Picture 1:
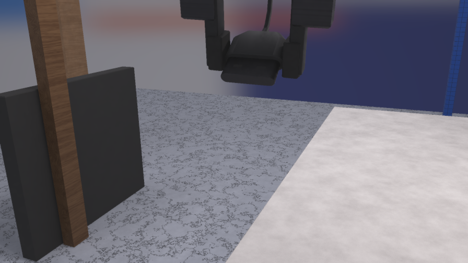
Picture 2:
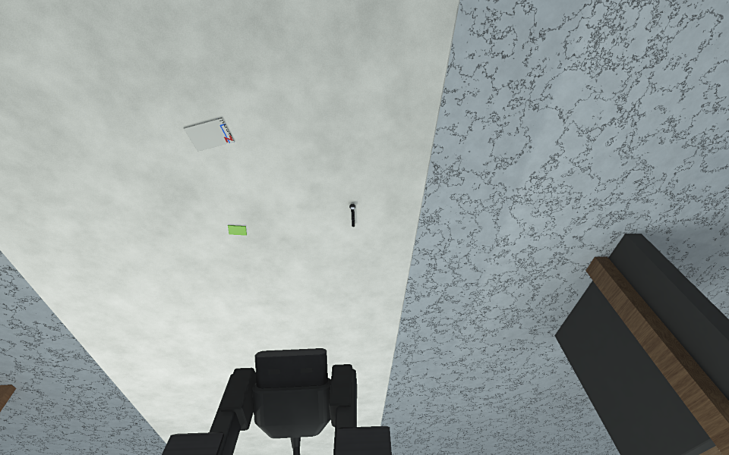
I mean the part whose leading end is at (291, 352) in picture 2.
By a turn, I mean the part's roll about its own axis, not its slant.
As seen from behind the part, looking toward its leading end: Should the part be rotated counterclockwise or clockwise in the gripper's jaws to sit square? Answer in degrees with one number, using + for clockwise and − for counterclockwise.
-2

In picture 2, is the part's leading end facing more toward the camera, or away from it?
Toward
